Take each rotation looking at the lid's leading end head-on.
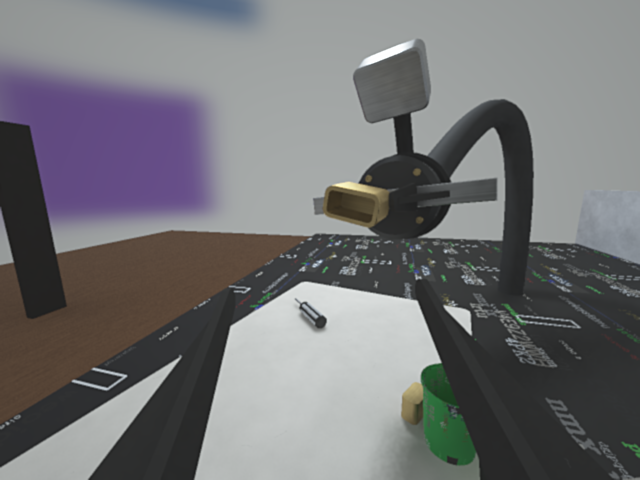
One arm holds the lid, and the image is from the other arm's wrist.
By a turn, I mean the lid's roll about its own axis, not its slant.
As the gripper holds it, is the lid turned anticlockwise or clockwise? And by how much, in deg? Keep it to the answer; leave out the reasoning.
18° clockwise
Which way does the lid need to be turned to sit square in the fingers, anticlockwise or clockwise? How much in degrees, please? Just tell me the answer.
18° anticlockwise
